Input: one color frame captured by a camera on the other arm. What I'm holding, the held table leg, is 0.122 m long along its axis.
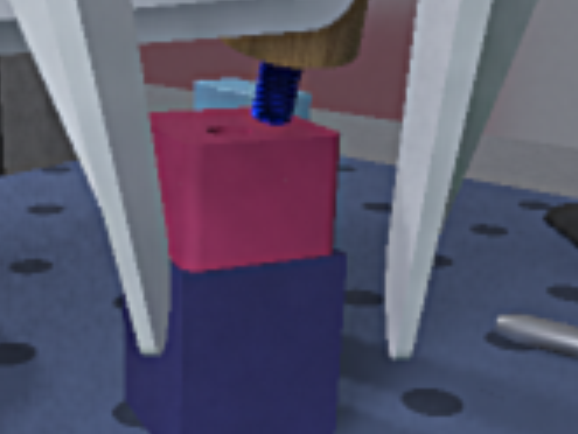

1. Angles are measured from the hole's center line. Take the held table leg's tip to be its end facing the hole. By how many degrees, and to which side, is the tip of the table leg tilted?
8° to the left
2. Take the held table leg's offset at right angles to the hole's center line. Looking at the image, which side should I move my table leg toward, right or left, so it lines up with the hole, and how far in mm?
Left, 9.7 mm
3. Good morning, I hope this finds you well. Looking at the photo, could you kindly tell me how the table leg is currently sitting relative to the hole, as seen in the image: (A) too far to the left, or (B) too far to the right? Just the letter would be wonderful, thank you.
B
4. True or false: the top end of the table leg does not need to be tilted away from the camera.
False
